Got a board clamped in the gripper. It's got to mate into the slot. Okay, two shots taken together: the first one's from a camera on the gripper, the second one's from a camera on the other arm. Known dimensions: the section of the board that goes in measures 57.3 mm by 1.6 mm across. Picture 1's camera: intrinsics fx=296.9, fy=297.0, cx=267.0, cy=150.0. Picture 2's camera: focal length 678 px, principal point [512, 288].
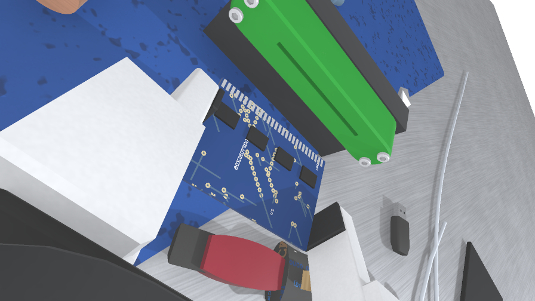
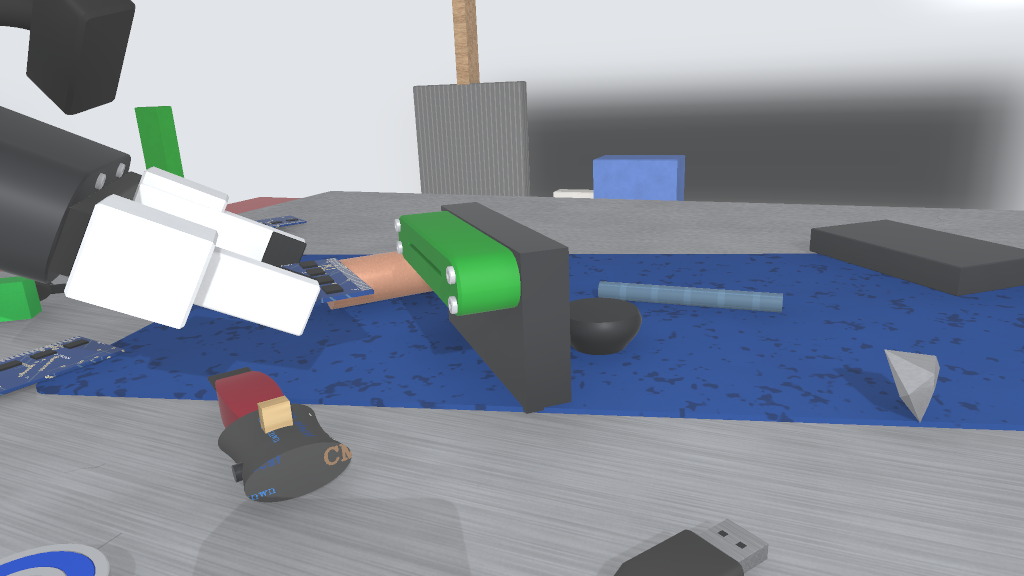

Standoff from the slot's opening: 27 mm
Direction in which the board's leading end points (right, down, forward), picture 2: [0.89, -0.17, 0.43]
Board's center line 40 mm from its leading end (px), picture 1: [247, 216]
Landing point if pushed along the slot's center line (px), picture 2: [419, 265]

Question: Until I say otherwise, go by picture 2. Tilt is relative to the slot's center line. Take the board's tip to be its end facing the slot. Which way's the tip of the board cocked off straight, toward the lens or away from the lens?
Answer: Away

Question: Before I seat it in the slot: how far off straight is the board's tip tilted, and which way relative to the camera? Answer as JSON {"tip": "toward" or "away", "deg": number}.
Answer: {"tip": "away", "deg": 7}
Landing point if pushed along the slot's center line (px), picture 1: [299, 84]
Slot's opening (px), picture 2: [423, 256]
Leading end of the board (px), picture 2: [353, 274]
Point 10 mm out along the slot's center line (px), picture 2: [397, 259]
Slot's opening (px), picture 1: [320, 93]
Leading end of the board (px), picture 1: [278, 124]
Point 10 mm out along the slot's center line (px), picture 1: [314, 107]

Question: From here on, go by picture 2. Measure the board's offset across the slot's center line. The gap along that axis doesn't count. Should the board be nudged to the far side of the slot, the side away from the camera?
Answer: No

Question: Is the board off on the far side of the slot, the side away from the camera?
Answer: Yes
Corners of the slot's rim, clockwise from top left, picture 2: [408, 240], [440, 271], [441, 276], [408, 244]
